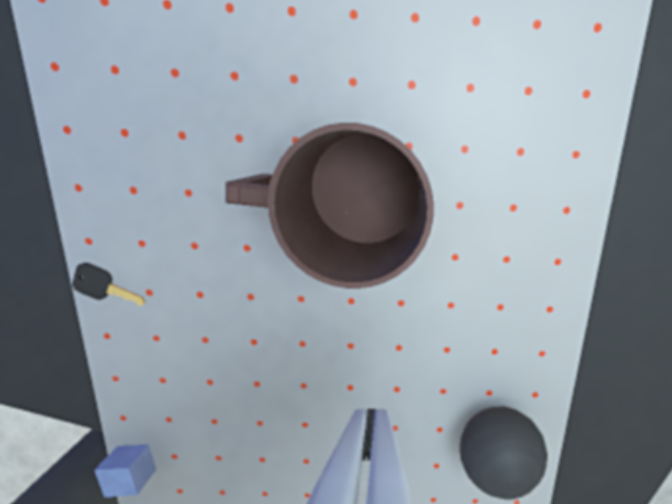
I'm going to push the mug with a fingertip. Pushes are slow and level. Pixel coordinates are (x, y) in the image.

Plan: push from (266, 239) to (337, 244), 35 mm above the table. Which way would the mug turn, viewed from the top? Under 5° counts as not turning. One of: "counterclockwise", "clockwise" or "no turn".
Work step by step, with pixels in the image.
In the image, it goes mostly right.
The center of mass is at (352, 195).
The push's line passes below the center of mass.
Pushing right, below the center of mass, turns it counterclockwise.
Answer: counterclockwise
